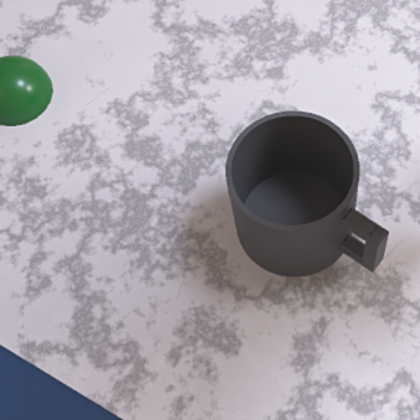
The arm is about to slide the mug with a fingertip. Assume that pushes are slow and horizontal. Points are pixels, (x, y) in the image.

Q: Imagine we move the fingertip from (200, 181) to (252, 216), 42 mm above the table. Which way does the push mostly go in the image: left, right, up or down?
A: right

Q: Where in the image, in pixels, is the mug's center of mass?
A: (301, 206)

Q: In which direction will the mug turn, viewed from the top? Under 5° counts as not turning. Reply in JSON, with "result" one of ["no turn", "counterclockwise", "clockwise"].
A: {"result": "counterclockwise"}
